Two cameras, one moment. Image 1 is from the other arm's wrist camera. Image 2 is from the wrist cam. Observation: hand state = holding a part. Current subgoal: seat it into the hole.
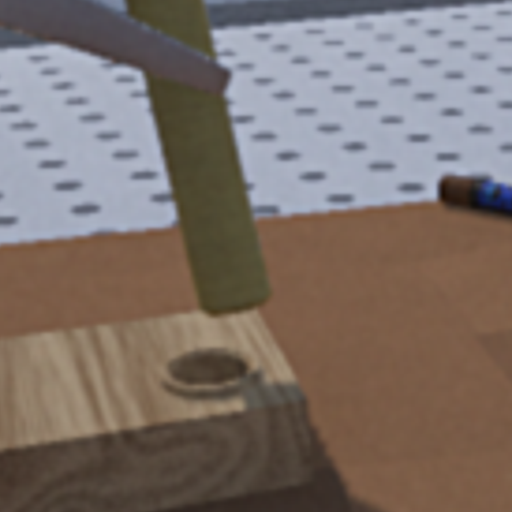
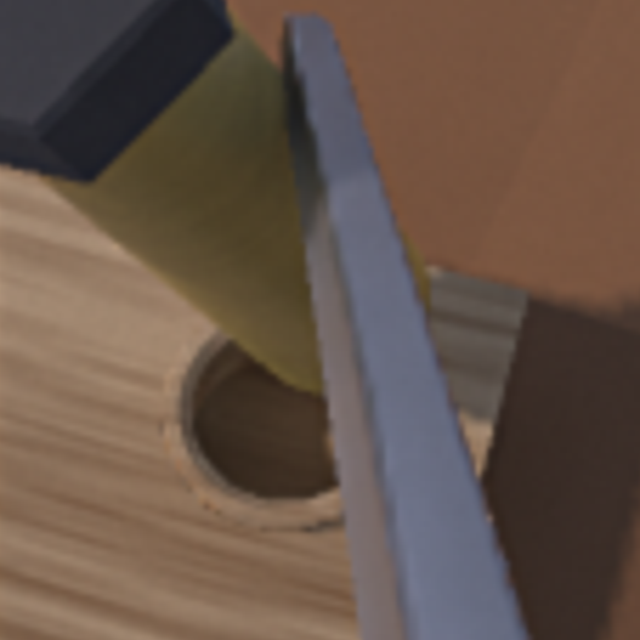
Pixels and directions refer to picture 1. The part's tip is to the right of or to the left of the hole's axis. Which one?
Right
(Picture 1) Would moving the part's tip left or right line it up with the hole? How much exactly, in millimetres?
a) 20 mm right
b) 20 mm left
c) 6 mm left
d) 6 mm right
c
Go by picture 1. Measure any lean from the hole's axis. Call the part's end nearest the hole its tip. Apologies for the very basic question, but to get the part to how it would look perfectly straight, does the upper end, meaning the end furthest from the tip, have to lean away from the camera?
No
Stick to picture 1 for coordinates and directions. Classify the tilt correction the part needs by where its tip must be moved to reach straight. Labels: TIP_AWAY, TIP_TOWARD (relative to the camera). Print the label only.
TIP_AWAY
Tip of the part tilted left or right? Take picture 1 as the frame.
Right
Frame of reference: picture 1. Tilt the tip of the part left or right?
Left
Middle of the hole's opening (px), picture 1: (210, 366)
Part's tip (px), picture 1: (237, 309)
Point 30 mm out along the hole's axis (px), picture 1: (196, 220)
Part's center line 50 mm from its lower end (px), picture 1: (174, 44)
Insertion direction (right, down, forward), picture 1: [-0.02, 0.89, 0.45]
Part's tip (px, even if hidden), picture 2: (342, 306)
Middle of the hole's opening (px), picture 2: (287, 408)
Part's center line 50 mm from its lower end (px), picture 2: (125, 83)
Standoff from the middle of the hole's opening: 12 mm
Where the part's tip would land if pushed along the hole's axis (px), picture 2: (331, 345)
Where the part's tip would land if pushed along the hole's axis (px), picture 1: (242, 365)
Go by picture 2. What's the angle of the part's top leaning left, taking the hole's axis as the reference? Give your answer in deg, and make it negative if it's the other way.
18
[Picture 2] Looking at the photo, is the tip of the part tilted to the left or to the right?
To the right.
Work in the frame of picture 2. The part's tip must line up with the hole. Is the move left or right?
Left
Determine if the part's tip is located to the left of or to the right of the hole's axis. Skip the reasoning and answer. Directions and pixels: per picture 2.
Right
